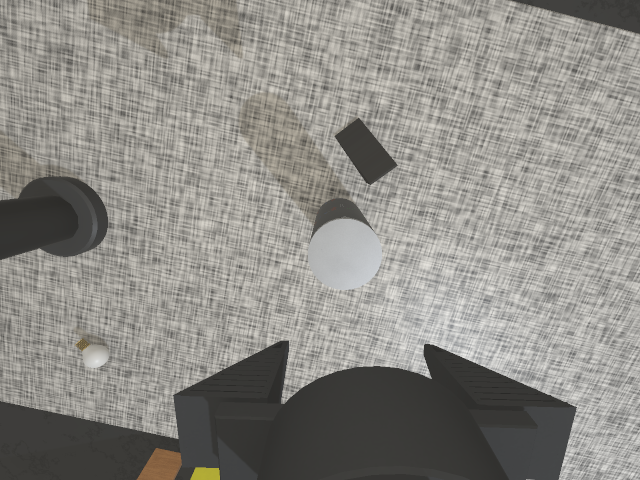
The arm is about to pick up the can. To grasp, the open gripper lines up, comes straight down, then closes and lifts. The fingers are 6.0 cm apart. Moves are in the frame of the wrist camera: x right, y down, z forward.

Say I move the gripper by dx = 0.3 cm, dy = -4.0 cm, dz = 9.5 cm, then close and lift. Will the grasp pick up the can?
Yes.

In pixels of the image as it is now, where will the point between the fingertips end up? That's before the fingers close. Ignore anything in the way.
[345, 249]
